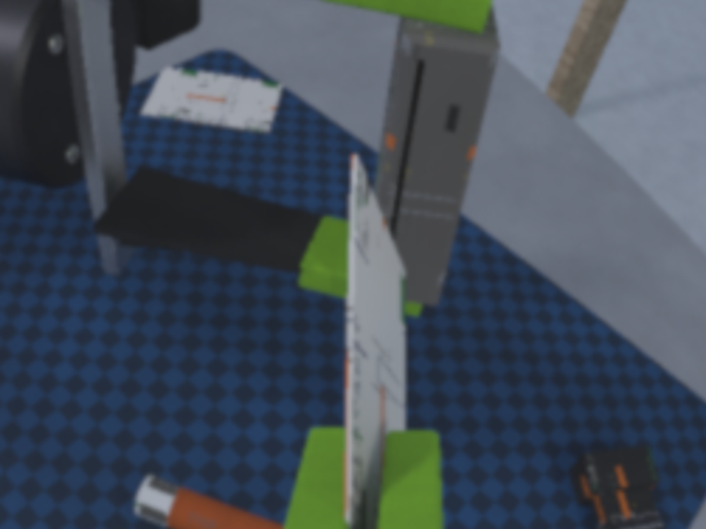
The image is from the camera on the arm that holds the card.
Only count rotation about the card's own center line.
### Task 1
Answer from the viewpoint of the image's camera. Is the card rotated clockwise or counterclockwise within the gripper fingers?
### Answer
counterclockwise
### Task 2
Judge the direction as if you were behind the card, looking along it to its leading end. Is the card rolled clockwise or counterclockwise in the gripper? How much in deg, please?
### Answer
8° counterclockwise
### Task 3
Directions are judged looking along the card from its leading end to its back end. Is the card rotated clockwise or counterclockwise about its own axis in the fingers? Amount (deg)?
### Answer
8° clockwise
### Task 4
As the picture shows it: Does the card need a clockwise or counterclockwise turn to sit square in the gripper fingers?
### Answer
clockwise
